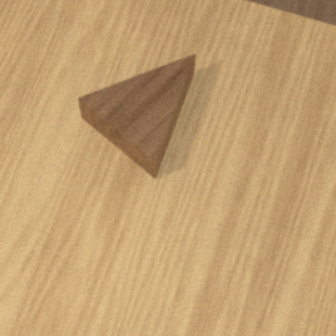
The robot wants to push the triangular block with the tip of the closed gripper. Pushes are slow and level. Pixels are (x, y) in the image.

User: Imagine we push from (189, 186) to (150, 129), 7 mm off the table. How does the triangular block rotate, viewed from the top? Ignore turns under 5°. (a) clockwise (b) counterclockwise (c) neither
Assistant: a
